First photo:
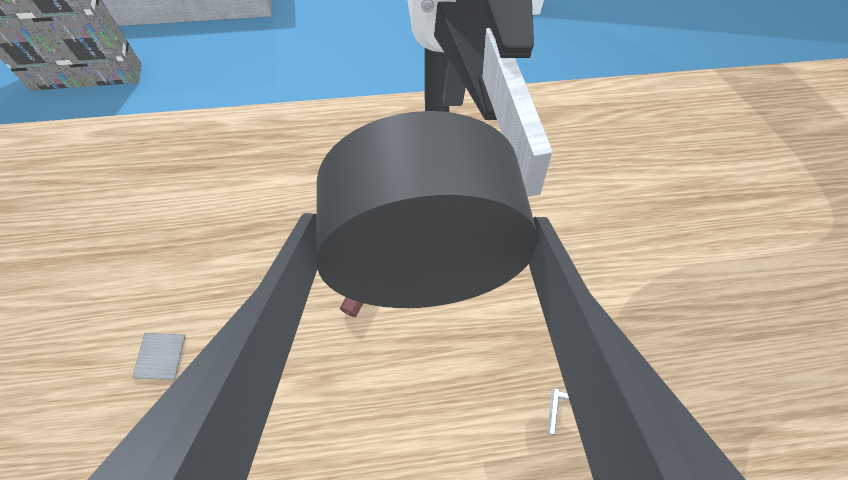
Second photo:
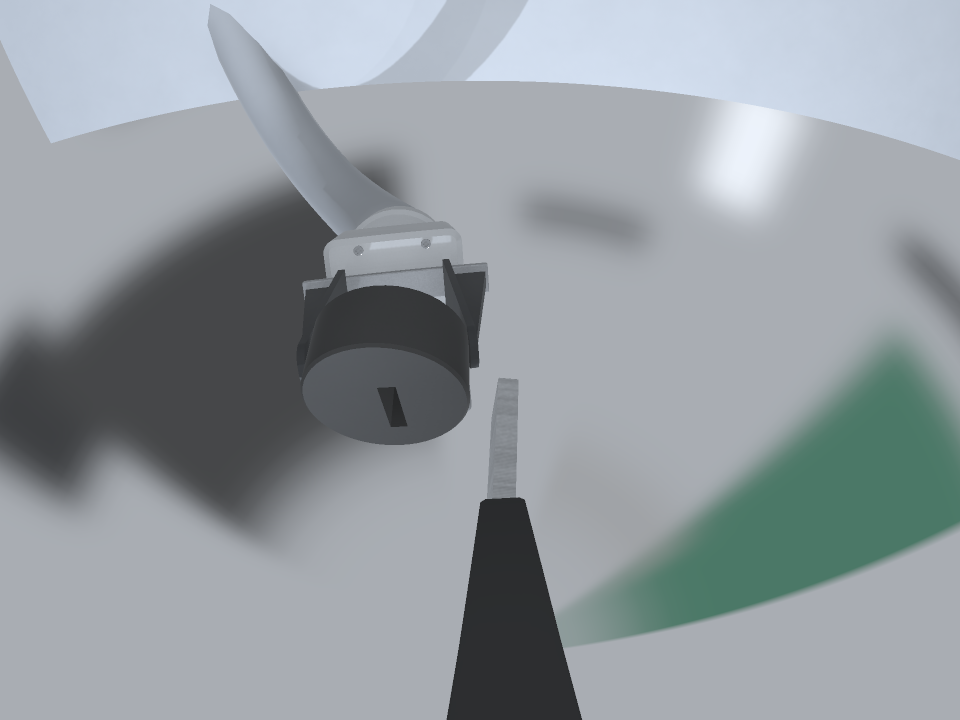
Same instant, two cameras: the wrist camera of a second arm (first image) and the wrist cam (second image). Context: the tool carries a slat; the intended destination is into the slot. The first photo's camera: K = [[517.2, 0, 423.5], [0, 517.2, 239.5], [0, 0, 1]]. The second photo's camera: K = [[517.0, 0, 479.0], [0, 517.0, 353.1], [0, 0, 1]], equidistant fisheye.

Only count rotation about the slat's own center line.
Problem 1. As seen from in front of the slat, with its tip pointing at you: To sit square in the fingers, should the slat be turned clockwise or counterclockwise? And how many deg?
7 degrees clockwise
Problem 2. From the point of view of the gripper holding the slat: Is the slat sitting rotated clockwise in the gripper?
Yes
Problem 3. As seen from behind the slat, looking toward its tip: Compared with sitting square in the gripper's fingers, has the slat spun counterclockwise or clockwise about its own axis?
Clockwise
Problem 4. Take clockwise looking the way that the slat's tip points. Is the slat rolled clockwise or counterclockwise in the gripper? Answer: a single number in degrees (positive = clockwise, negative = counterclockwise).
7
